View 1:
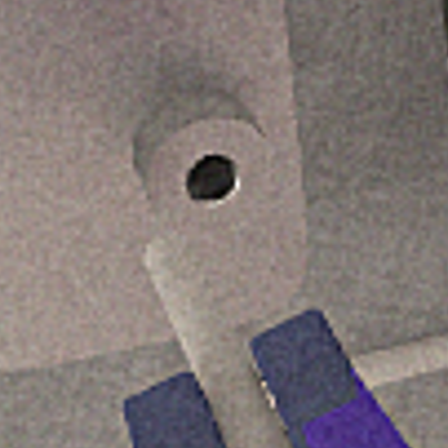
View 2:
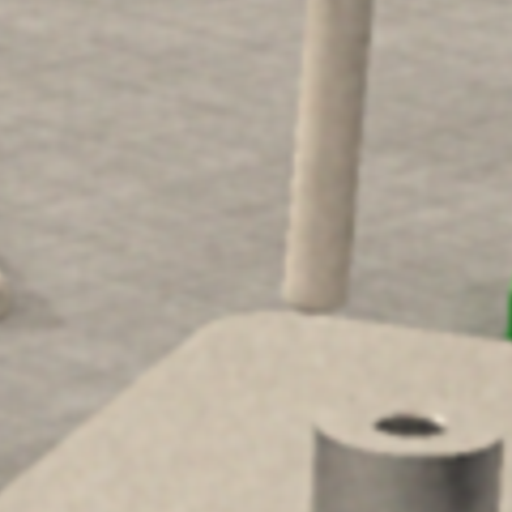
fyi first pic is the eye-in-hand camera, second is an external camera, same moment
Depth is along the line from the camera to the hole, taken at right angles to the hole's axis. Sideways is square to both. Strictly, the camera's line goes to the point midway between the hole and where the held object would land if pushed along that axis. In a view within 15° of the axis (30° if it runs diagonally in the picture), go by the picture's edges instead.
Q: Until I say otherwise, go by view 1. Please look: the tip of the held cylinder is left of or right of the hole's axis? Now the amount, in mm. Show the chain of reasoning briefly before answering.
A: Tip at (166, 251), hole at (212, 180)
Gap along the axis ≈ 11.2 mm
Pushed straight in, it lands at (149, 213)
Its miss has a component of 71.2 px left
Scale that way ≈ 7.23 px/mm
Offset = 71.2 / 7.23 = 9.8 mm
Answer: 9.8 mm left
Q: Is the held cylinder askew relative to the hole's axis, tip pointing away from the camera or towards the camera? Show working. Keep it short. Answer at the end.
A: If it were straight, the held cylinder would be seen about 31° from end-on
It's seen about 28° from end-on
Its rear end leans 31 - 28 = 3° towards the camera, so its tip points away from the camera
Answer: away
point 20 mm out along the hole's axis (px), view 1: (248, 248)
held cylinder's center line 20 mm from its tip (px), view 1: (200, 322)
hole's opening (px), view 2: (409, 424)
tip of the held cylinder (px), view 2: (314, 310)
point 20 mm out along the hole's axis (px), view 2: (420, 228)
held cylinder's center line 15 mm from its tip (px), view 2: (327, 160)
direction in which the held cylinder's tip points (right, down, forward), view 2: [-0.07, 0.95, 0.32]
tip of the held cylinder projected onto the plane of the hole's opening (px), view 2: (309, 419)
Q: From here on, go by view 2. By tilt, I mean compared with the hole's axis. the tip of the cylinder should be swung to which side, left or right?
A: right
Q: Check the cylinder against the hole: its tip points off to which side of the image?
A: Left
